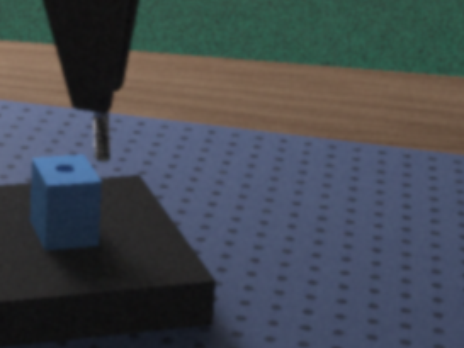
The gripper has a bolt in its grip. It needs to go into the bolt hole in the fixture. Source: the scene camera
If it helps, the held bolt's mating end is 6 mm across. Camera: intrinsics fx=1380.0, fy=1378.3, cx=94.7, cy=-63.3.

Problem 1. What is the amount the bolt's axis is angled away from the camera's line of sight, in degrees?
56
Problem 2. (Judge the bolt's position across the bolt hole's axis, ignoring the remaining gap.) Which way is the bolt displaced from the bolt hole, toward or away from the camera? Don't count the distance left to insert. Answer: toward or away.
away
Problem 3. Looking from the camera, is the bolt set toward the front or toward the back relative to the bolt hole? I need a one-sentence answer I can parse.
It is set toward the back.
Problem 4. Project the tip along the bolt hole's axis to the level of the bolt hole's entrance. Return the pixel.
(102, 167)
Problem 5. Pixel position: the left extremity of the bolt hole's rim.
(56, 168)
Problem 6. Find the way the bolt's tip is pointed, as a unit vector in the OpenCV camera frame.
[0.03, 0.90, 0.43]
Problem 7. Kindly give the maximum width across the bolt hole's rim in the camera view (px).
18
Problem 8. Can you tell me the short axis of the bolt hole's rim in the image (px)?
7
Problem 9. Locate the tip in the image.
(102, 158)
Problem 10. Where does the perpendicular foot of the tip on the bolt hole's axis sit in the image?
(65, 159)
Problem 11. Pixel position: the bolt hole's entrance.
(65, 168)
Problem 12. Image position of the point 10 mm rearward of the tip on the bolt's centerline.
(101, 135)
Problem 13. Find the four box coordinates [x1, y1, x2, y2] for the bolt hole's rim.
[56, 164, 74, 172]
